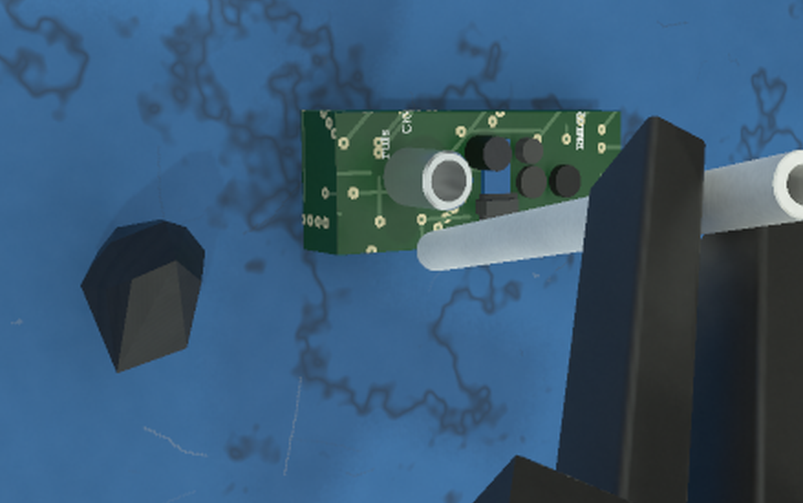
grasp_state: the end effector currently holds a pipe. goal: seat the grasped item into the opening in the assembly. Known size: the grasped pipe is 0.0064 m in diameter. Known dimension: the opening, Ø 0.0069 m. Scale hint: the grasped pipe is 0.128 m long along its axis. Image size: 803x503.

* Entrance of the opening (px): x=449, y=180
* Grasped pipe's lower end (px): x=436, y=251
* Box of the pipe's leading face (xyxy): [416, 231, 455, 270]
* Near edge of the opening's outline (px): x=431, y=178
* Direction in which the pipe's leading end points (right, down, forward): [-0.43, 0.00, 0.90]
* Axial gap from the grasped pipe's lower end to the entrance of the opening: 5.0 mm
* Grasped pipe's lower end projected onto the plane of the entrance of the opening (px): x=418, y=248
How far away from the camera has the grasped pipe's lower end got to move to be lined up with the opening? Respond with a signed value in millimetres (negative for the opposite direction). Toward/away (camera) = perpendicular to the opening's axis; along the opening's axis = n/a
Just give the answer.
4.3
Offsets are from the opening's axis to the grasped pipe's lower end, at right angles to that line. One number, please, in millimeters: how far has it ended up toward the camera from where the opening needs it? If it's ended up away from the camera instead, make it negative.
+4.3 mm
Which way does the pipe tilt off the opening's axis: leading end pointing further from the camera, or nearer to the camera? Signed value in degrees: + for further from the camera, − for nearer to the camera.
19.9
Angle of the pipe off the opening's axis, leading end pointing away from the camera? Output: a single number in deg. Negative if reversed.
19.9
